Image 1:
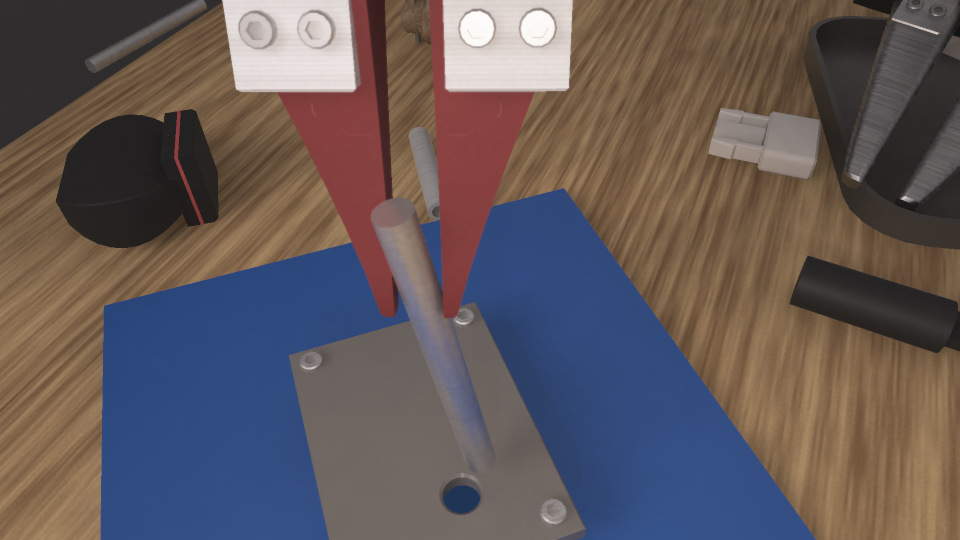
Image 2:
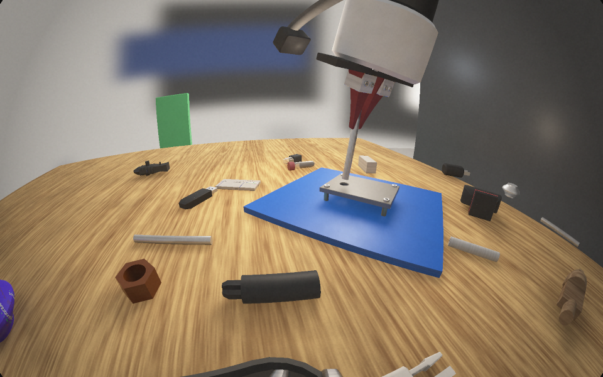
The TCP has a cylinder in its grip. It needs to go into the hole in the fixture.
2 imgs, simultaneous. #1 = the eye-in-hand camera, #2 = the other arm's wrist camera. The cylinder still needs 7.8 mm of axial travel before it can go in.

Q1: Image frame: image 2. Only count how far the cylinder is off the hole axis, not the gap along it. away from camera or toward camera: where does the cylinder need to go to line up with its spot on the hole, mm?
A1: away from camera, 6.3 mm
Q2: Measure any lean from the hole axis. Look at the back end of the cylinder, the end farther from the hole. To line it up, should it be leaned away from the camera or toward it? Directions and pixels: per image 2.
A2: Toward it
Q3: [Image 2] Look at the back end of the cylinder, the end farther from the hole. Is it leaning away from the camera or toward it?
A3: Away
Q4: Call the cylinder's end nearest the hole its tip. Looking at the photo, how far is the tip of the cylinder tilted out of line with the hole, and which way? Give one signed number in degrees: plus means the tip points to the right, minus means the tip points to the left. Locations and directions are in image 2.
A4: -7°
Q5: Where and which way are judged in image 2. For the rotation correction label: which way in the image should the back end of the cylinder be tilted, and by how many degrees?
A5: Left, 7°
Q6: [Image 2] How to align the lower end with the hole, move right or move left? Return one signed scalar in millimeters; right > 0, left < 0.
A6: -0.3
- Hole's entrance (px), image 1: (461, 493)
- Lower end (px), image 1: (480, 459)
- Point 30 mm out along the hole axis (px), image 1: (455, 422)
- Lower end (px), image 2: (345, 178)
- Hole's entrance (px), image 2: (344, 183)
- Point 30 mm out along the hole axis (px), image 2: (346, 156)
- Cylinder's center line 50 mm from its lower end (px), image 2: (354, 130)
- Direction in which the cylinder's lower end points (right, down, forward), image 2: [-0.15, 0.95, 0.29]
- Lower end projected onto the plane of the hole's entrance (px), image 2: (344, 186)
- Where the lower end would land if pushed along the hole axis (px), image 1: (481, 476)
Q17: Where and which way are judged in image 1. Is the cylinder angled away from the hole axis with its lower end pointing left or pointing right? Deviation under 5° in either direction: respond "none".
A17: Right
